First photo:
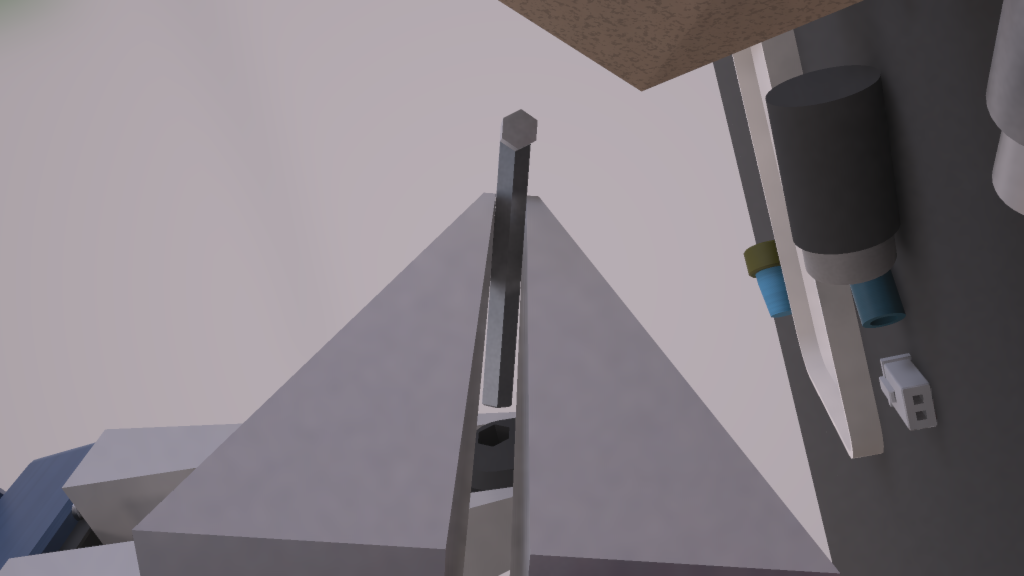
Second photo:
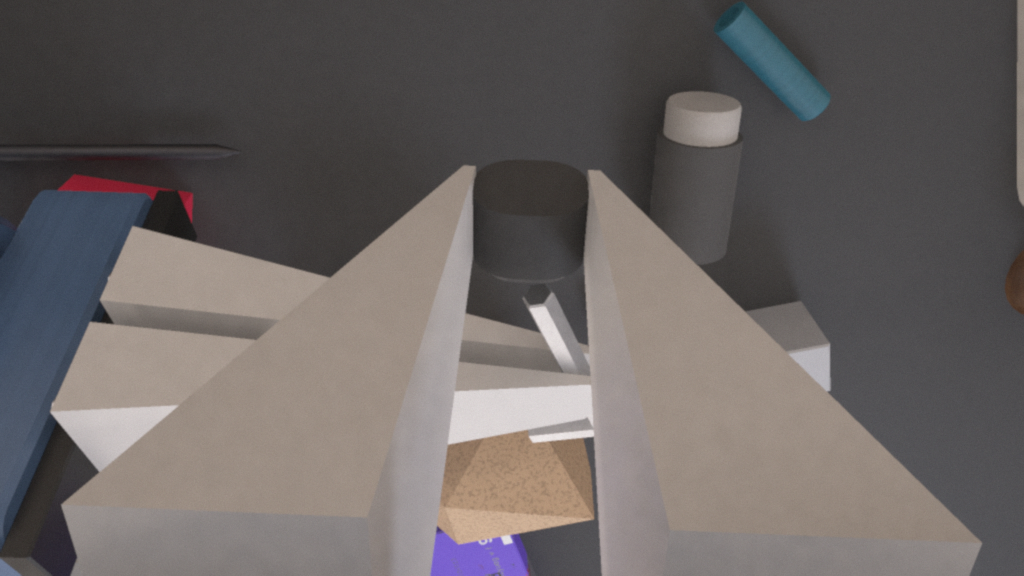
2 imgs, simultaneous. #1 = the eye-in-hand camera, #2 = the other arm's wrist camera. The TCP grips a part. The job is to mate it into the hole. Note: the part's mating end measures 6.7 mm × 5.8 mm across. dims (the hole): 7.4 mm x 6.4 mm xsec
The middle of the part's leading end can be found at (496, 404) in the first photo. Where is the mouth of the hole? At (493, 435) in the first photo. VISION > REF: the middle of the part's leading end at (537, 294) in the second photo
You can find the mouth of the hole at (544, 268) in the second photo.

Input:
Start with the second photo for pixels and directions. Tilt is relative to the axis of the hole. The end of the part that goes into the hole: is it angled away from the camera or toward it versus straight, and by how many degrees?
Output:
Toward the camera, 16°

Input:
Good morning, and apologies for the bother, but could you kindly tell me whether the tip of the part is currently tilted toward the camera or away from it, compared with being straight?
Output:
Toward

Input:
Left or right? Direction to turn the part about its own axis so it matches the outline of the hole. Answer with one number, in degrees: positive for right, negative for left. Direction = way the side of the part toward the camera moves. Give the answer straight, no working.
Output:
+4

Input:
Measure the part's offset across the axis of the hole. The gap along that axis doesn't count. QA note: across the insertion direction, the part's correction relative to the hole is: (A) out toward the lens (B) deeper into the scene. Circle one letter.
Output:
A

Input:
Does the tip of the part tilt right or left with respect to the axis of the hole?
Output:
left

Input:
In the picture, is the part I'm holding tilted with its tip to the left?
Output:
Yes

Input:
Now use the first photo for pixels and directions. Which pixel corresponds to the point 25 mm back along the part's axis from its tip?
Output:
(505, 278)

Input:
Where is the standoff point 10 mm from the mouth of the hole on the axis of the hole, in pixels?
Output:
(482, 395)

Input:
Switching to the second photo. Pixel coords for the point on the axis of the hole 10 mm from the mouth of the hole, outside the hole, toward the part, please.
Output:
(542, 309)

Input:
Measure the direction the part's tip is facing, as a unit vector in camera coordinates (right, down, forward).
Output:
[-0.32, -0.60, -0.73]

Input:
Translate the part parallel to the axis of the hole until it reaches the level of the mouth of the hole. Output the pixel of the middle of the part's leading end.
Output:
(539, 260)

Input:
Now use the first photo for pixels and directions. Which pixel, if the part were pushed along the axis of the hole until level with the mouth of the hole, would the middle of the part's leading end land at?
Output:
(505, 437)

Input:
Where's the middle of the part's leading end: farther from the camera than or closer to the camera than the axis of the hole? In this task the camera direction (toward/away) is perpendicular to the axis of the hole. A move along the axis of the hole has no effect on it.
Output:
closer

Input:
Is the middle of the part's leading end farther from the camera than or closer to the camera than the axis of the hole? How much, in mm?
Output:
2 mm closer
